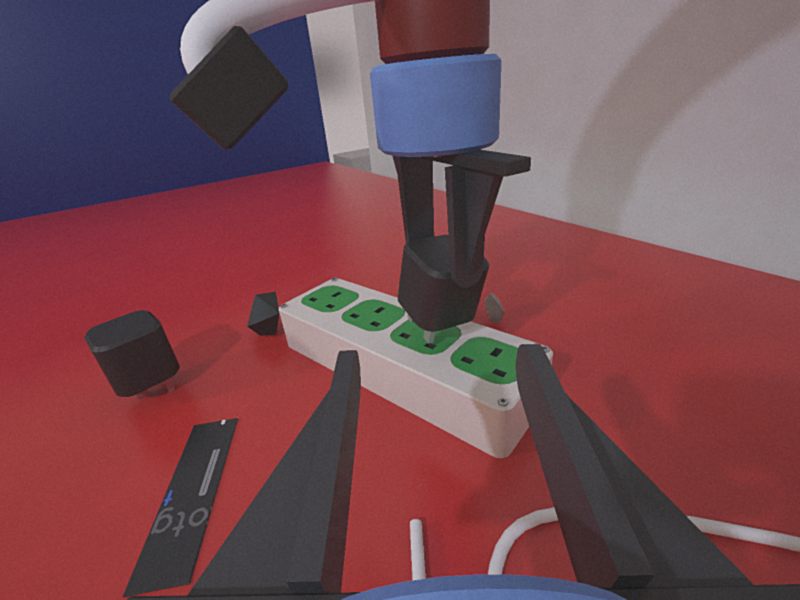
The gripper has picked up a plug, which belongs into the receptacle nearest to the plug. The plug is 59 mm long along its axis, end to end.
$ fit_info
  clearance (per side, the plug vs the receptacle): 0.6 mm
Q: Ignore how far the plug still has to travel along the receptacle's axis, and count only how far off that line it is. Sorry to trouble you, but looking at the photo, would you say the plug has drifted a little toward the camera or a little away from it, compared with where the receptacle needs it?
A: toward

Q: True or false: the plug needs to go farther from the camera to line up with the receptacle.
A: True

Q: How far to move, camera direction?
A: 2.4 mm away from the camera.

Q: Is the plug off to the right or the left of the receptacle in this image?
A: The right

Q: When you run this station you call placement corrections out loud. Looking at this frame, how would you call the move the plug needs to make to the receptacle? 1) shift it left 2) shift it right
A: 1

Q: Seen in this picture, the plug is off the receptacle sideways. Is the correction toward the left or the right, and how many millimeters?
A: Toward the left, 4.6 mm

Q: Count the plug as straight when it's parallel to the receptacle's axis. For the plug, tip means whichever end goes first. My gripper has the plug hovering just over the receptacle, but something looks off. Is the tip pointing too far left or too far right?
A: Too far left.

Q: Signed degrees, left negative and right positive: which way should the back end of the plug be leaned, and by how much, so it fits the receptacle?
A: -11°

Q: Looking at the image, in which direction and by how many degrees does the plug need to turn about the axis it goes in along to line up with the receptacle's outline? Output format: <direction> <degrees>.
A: counterclockwise 22

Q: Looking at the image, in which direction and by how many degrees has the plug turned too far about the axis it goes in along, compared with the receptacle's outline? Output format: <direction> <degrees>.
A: clockwise 22

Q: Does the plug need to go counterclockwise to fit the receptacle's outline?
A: Yes

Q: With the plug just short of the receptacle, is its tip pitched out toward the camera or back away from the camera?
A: Back away from the camera

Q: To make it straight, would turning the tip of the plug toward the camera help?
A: Yes
